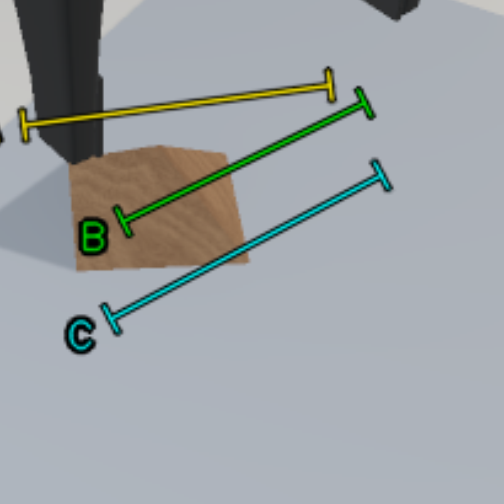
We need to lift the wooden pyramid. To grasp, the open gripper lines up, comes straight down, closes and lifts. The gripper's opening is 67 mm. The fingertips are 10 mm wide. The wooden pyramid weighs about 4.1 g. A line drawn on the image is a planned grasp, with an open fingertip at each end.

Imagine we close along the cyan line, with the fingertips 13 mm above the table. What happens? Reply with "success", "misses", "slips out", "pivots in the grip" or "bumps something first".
misses
